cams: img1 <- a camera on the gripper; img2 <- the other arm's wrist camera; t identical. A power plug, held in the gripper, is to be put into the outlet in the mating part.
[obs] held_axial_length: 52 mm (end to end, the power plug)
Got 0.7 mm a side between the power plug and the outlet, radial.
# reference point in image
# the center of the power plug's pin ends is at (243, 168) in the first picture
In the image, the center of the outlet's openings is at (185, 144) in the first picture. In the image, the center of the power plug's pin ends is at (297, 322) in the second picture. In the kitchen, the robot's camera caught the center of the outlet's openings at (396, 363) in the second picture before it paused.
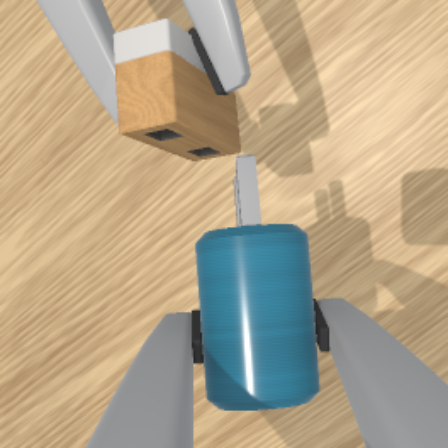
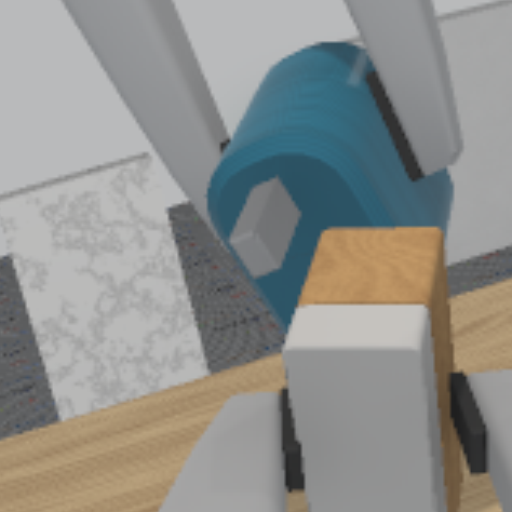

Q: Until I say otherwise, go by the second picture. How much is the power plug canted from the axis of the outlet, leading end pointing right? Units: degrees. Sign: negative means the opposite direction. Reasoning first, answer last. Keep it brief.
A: Leading end at (297, 322)
50 mm back along its center line: (356, 149)
If it were straight, that would be at (353, 150)
The difference has a component of 1.9 px right
At about 6.16 px/mm, that's 1.9 / 6.16 = 0.3 mm
Its tail end leans asin(0.3 / 50) = 0° that way
Answer: 0
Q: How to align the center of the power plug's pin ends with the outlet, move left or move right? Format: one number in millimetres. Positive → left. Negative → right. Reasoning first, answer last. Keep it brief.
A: Leading end at (297, 322), outlet at (396, 363)
Gap along the axis ≈ 8.3 mm
Pushed straight in, it lands at (284, 360)
Its miss has a component of 109.2 px left
Scale that way ≈ 8.09 px/mm
Offset = 109.2 / 8.09 = 13.5 mm
Answer: -13.5
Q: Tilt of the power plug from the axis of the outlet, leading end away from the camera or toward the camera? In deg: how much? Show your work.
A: Leading end at (297, 322)
50 mm back along its center line: (356, 149)
If it were straight, that would be at (353, 150)
The difference has a component of 1.8 px toward the camera
At about 5.44 px/mm, that's 1.8 / 5.44 = 0.3 mm
Its tail end leans asin(0.3 / 50) = 0° that way
Answer: 0 degrees
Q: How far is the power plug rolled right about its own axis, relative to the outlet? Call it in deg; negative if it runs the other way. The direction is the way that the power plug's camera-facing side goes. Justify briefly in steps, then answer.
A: Across its leading end, its midline runs from (240, 237) to (349, 402)
Matched to the outlet, that would run from (281, 228) to (310, 408)
So it's rolled about 23° left
Answer: -23
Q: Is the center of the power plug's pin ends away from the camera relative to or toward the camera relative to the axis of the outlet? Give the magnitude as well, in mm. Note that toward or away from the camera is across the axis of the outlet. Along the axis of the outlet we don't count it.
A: Away, 4.1 mm
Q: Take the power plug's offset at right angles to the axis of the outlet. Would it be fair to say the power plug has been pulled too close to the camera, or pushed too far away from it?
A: pushed
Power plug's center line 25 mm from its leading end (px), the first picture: (252, 278)
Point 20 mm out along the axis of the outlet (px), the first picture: (192, 227)
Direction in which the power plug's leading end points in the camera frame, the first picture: [-0.07, -0.99, 0.10]
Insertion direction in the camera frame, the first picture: [-0.08, -0.99, 0.10]
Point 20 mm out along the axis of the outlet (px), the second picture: (414, 276)
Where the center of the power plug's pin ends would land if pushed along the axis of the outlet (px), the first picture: (239, 133)
